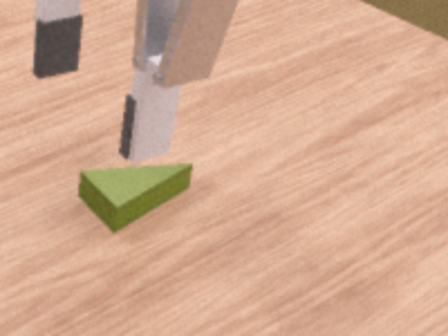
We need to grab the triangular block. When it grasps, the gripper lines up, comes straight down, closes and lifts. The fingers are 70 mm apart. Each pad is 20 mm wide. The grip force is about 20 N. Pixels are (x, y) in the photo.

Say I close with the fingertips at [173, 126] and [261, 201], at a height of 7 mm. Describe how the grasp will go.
The fingers miss it, and close on air.
